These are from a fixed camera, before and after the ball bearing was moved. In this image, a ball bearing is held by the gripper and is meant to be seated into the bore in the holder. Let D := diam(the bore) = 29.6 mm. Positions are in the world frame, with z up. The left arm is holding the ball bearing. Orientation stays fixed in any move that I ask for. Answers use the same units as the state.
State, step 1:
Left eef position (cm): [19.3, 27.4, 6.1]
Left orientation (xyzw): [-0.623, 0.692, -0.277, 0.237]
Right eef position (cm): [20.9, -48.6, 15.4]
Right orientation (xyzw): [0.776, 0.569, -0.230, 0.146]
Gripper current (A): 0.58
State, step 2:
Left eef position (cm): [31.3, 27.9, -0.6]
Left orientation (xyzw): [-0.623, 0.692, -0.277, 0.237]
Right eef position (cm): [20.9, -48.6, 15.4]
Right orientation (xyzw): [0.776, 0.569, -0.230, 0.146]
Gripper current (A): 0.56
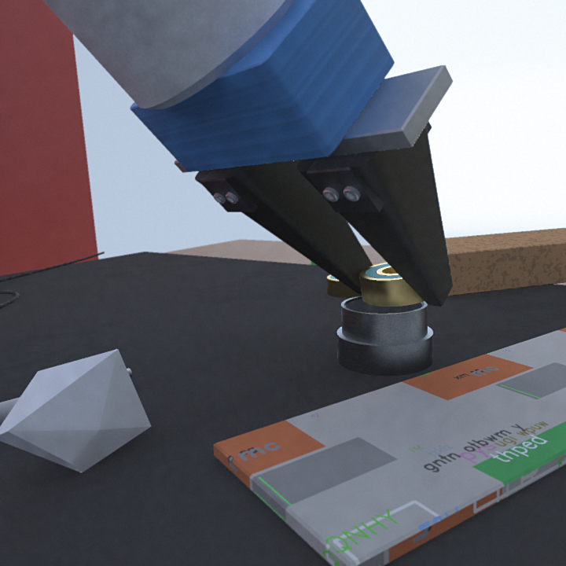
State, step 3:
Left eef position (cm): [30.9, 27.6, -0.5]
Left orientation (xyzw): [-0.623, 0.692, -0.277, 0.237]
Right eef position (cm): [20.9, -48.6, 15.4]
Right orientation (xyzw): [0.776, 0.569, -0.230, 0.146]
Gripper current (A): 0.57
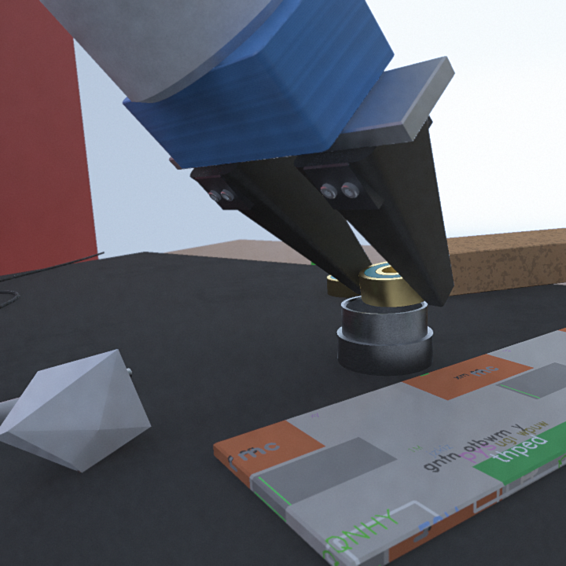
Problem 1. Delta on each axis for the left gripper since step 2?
[-0.4, -0.3, 0.1]

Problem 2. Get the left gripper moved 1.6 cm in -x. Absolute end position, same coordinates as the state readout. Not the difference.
[29.3, 27.6, -0.5]
